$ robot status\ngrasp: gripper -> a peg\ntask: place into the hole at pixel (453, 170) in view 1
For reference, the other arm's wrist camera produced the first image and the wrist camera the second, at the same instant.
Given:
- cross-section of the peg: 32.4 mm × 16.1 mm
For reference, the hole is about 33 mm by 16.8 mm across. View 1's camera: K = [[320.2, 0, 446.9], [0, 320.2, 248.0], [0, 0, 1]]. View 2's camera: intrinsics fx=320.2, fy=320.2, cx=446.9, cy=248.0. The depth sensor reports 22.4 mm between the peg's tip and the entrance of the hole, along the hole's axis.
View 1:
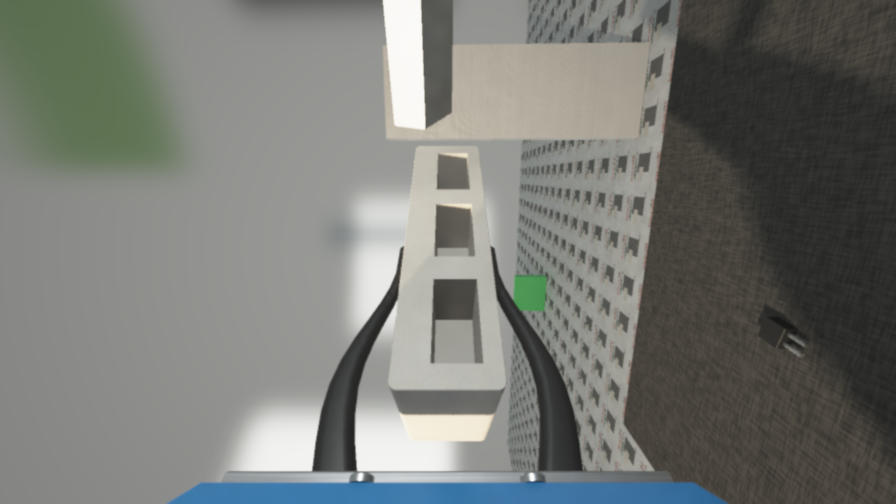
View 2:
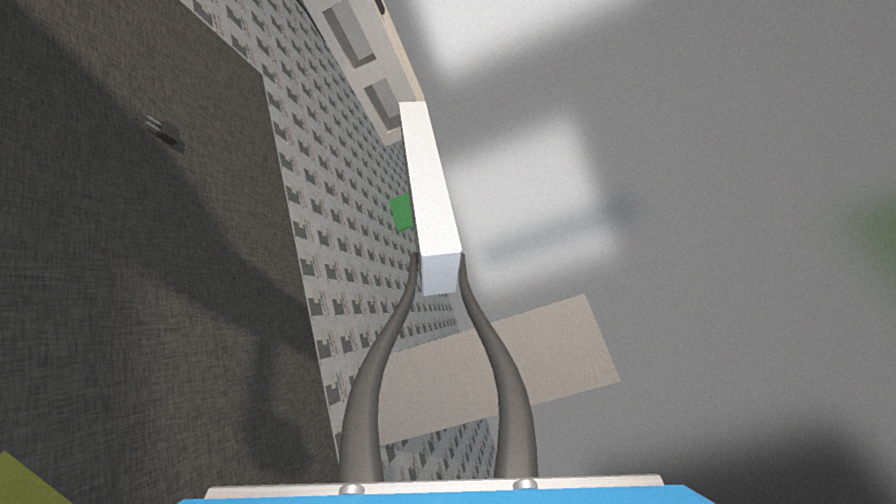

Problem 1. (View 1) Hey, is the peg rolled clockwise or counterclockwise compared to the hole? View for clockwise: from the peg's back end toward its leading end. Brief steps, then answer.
Across its leading end, its midline runs from (412, 118) to (438, 121)
Matched to the hole, that would run from (410, 119) to (439, 119)
So it's rolled about 23° clockwise
Answer: Clockwise
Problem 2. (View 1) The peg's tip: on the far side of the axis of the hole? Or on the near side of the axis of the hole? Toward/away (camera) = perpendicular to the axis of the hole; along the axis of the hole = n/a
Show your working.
View 1: leading end at (425, 119), hole at (453, 170)
View 2: leading end at (413, 125), hole at (386, 106)
Let g be the gap along the axis, d the offset away from view 1's camera, and s the offset to the right in view 1
s ≈ -14.0 mm
In view 1 it looks 24.8 mm out along the axis: 0.83 g + 0.56 d + 0.03 s = 24.8
In view 2 it looks 18.3 mm across the axis (right is positive): 0.62 d - 0.78 s = 18.3
Solving: g = 22.4 mm, d = 11.9 mm
Answer: Far side
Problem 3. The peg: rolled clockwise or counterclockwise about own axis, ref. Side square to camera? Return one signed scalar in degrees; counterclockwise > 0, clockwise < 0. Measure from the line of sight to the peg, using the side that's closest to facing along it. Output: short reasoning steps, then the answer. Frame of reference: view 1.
Across its leading end, its midline runs from (412, 118) to (438, 121)
Square to the camera, that would run from (410, 119) to (439, 119)
So it's rolled about 27° clockwise
Answer: -27
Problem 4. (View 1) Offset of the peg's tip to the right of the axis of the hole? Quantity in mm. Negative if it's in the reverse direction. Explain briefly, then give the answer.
Leading end at (425, 119), hole at (453, 170)
Gap along the axis ≈ 22.4 mm
Pushed straight in, it lands at (427, 158)
Its miss has a component of 25.6 px left
Scale that way ≈ 1.83 px/mm
Offset = 25.6 / 1.83 = 14.0 mm
Answer: -14.0
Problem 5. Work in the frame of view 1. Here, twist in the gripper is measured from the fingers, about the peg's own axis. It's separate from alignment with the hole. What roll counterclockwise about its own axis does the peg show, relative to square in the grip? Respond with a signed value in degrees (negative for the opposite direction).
-1
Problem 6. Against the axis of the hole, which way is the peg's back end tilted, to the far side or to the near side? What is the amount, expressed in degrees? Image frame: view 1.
Far side, 11 deg
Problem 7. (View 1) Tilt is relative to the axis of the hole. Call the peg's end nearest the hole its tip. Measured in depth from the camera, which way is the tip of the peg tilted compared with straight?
Toward the camera
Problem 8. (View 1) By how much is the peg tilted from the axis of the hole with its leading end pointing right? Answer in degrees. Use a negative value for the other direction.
0
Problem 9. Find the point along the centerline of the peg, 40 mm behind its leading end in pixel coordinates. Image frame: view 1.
(421, 23)
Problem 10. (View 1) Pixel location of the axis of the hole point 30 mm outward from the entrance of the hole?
(453, 115)
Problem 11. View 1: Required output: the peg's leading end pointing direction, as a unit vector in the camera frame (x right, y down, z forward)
[0.00, 0.80, 0.60]
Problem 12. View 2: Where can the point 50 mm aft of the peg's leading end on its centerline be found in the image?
(422, 174)
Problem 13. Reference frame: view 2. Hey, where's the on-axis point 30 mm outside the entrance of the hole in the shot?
(384, 122)
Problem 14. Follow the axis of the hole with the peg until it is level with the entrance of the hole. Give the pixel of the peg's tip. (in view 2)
(412, 113)
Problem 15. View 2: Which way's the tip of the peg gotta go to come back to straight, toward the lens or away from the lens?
Away
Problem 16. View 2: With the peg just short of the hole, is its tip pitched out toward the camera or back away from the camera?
Out toward the camera
